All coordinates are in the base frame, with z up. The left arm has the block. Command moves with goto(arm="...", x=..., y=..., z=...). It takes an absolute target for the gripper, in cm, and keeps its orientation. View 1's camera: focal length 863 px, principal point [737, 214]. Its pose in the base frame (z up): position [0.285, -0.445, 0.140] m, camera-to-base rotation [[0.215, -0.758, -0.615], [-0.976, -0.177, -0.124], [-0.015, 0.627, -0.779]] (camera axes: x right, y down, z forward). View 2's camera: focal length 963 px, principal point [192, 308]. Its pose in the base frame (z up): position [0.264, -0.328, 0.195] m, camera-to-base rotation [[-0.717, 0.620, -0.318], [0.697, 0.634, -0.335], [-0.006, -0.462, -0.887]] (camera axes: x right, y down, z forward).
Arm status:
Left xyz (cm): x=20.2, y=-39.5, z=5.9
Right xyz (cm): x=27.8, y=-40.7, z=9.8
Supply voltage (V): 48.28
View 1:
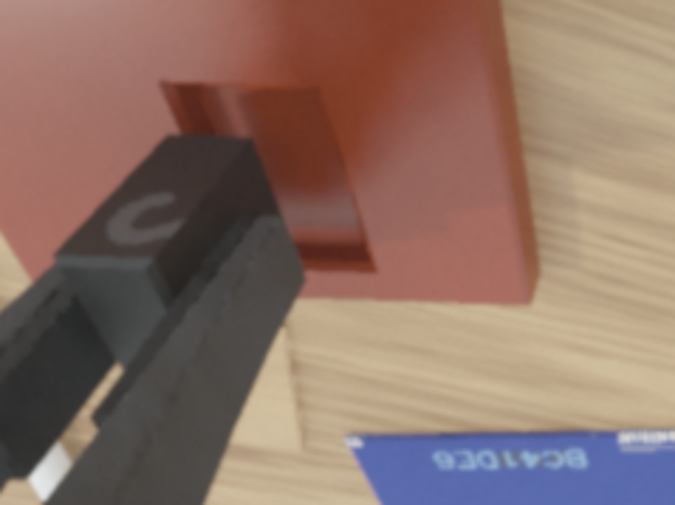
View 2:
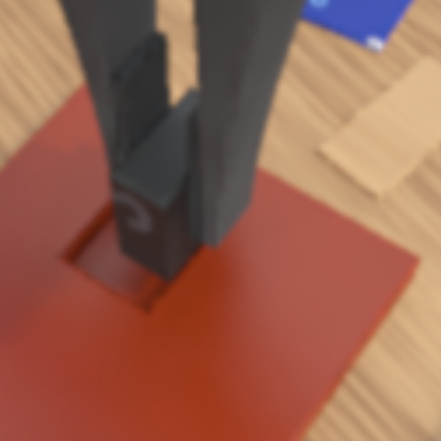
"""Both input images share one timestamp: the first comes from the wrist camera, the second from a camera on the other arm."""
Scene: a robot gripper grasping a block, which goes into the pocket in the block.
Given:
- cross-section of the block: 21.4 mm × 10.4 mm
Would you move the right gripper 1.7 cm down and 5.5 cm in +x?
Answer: goto(arm="right", x=33.3, y=-40.7, z=8.1)
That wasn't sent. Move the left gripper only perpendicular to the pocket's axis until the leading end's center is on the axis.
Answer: goto(arm="left", x=20.4, y=-39.9, z=5.9)
